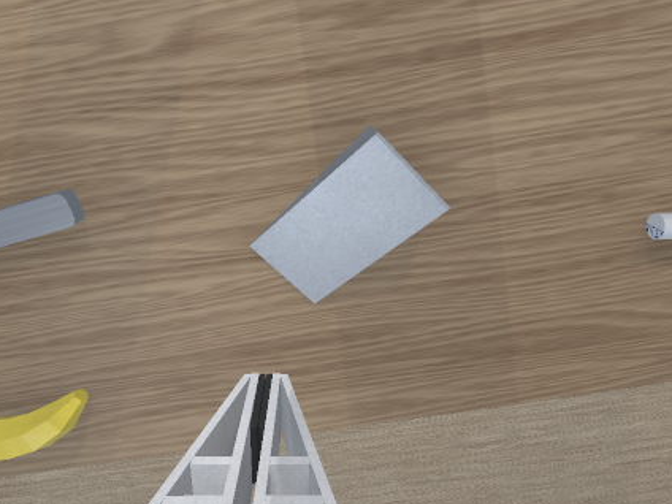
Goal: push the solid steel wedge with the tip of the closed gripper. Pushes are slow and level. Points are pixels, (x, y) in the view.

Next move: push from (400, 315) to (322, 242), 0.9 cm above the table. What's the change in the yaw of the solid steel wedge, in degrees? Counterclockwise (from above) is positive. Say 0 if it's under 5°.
-32
